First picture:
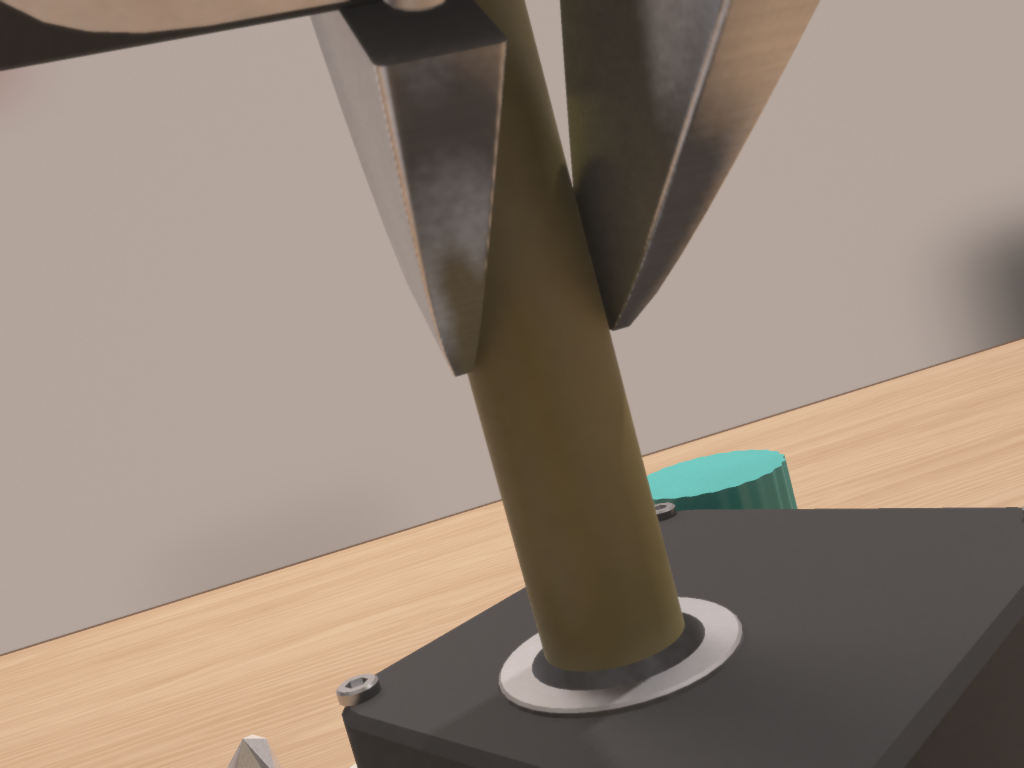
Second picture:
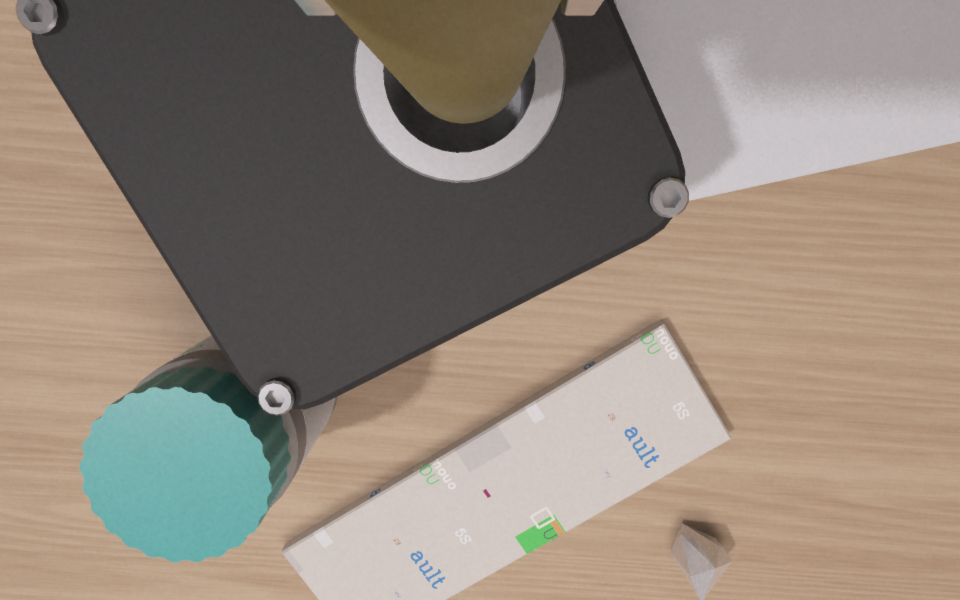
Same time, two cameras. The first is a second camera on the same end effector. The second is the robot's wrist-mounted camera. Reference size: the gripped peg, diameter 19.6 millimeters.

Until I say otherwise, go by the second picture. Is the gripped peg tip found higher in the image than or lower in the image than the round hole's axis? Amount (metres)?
0.002 m higher
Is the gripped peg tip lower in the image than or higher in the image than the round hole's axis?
Higher
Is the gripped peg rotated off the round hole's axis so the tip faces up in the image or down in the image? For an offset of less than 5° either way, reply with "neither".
neither
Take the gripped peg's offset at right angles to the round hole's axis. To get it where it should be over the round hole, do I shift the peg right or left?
left
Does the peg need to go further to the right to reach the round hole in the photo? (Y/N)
N
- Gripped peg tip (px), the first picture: (613, 637)
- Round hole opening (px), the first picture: (617, 646)
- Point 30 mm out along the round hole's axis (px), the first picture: (562, 441)
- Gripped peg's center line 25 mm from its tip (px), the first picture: (567, 463)
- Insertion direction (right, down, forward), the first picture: [0.26, 0.96, 0.10]
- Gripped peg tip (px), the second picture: (463, 59)
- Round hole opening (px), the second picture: (459, 74)
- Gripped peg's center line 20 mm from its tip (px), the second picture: (459, 32)
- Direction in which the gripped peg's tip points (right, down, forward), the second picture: [0.00, -0.20, 0.98]
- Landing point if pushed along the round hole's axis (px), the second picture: (463, 61)
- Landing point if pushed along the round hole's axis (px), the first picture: (618, 652)
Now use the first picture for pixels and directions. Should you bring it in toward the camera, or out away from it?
Out away from it
